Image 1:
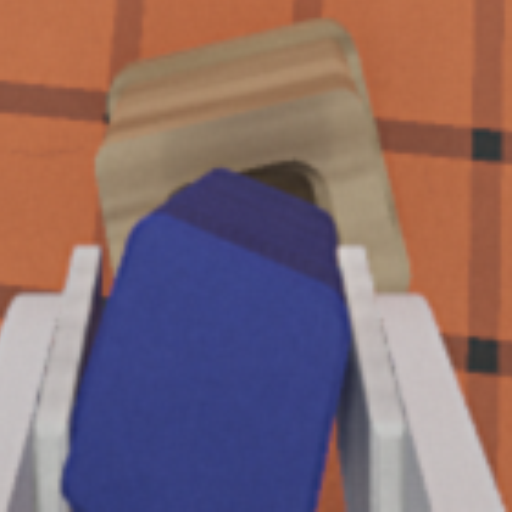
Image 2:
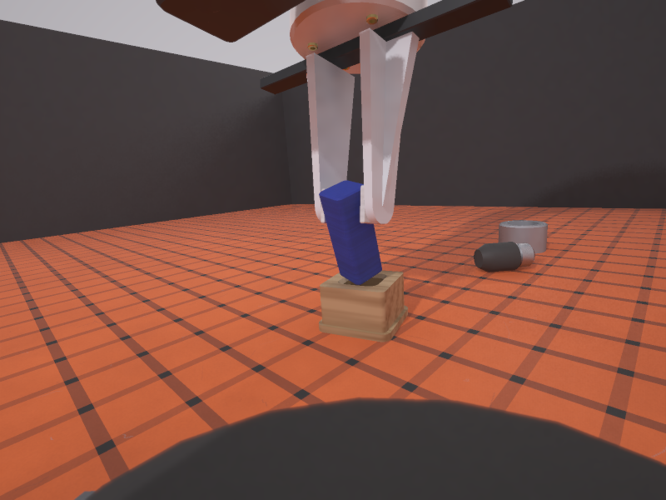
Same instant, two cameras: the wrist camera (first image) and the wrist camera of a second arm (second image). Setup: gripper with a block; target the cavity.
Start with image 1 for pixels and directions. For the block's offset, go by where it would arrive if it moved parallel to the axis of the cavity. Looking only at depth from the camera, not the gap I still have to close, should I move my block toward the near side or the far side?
Toward the far side.
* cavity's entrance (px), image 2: (362, 278)
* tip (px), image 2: (361, 272)
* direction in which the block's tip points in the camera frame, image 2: [0.22, 0.84, 0.49]
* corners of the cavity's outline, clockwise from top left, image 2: (339, 282), (353, 272), (384, 275), (373, 285)
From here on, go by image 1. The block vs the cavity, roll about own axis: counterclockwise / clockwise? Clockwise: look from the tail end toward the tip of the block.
clockwise
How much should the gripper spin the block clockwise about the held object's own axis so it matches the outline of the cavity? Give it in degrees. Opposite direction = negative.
-30.3
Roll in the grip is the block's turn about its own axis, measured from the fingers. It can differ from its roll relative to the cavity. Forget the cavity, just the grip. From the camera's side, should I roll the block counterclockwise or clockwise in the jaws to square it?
counterclockwise
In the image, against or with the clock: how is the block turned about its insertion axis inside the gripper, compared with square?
with the clock
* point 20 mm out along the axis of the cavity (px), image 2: (360, 242)
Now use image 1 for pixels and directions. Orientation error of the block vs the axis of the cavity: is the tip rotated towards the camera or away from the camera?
away
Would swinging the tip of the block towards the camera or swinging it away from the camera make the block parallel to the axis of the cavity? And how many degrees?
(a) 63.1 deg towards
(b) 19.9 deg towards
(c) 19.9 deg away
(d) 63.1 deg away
b
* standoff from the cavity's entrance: 4.0 mm
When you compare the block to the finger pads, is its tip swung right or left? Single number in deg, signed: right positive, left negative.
+6.1
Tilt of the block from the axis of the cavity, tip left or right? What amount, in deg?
right, 4.0 deg
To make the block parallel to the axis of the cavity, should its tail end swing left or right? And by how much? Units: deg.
right, 4.0 deg
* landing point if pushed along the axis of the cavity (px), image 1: (252, 251)
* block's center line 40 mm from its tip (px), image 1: (217, 365)
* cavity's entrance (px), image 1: (256, 267)
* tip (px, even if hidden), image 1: (253, 270)
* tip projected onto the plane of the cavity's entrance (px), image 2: (361, 279)
